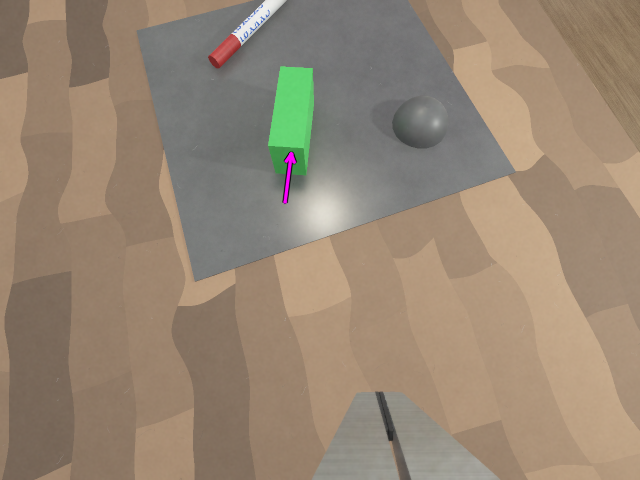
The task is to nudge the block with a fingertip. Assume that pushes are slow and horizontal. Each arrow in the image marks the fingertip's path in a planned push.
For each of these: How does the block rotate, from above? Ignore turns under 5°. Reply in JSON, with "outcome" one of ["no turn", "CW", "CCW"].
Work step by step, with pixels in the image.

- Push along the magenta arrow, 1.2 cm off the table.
Center of mass: (293, 122)
Path: (285, 202) to (291, 153)
The line of the push goes through the center of mass.
That leaves almost no lever to turn it.
Answer: {"outcome": "no turn"}
